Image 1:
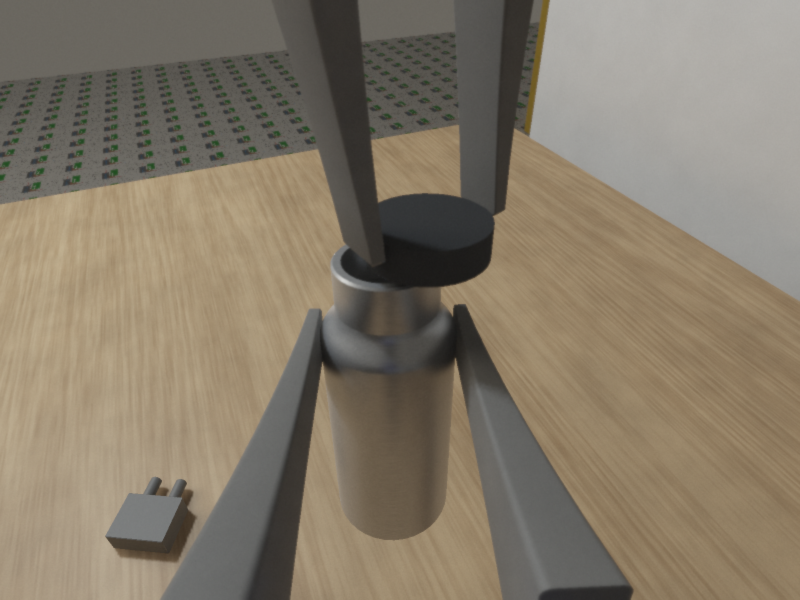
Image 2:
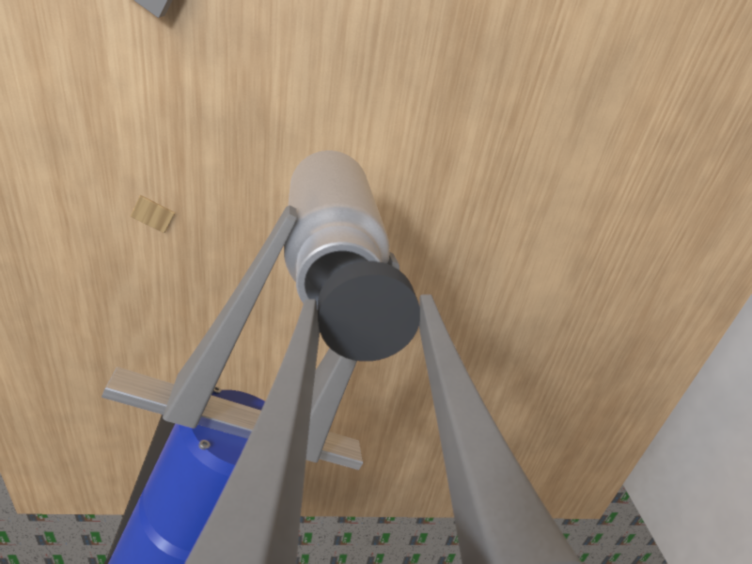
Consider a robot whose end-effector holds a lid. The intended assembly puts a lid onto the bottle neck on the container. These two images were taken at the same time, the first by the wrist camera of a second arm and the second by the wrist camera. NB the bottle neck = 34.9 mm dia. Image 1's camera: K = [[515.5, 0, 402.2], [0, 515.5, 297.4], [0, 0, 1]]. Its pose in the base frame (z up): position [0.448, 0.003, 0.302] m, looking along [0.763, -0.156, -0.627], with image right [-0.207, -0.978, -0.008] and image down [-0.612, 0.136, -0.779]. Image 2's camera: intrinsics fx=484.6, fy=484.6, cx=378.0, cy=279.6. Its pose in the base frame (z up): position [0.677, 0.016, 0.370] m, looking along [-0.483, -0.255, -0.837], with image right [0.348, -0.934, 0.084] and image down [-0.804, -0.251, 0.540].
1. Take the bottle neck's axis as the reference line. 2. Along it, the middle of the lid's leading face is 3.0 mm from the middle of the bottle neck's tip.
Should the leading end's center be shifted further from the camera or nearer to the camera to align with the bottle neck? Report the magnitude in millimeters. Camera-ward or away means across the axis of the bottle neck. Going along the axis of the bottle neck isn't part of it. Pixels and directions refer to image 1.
Further, 2.0 mm
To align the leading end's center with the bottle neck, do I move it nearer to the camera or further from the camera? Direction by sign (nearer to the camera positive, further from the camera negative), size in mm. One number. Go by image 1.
-2.0
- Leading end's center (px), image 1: x=427, y=253
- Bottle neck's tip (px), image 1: x=386, y=259
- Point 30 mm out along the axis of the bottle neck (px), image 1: x=383, y=165
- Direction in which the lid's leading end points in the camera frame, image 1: [0.01, 0.83, 0.56]
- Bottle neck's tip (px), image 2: x=341, y=283
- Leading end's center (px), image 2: x=366, y=304
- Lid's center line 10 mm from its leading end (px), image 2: x=369, y=318
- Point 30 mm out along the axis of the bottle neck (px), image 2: x=346, y=326
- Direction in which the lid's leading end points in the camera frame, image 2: [-0.13, -0.48, 0.87]
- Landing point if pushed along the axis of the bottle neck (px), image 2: x=366, y=300
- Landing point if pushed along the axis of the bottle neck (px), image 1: x=426, y=262
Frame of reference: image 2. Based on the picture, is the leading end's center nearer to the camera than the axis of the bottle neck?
No
